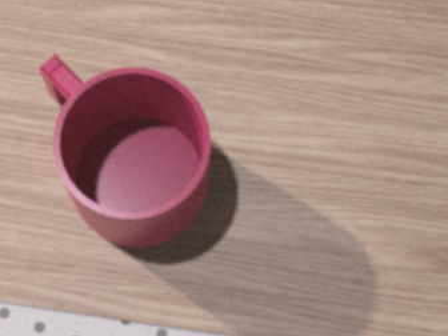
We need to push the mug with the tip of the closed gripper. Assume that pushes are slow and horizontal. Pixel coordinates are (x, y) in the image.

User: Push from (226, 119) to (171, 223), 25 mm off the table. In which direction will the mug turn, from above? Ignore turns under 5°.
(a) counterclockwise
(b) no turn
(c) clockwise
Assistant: c
